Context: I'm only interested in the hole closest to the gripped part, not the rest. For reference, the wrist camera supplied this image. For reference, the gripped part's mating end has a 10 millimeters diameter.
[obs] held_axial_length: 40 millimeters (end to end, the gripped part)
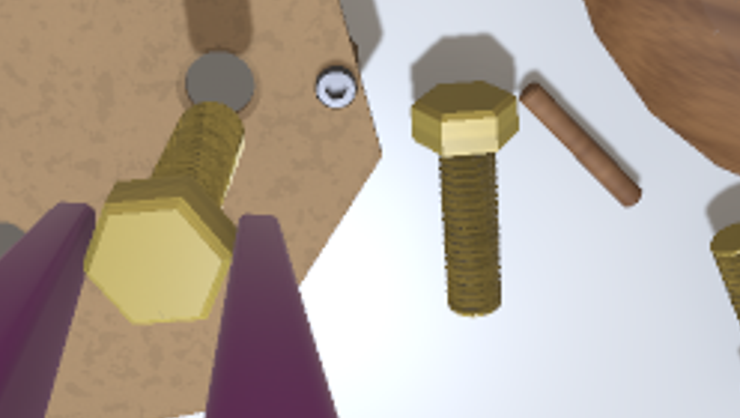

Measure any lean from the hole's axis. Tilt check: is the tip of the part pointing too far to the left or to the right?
right
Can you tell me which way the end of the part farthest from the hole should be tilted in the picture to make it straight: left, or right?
Right
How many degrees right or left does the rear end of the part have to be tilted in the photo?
4° right.
